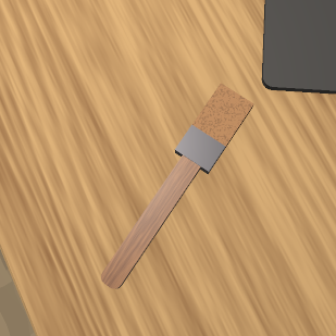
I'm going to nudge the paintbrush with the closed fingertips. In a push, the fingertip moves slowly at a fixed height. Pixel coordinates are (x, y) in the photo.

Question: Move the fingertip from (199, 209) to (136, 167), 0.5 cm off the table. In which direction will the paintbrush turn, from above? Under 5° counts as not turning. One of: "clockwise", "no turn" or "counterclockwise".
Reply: clockwise

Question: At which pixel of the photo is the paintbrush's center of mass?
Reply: (184, 172)
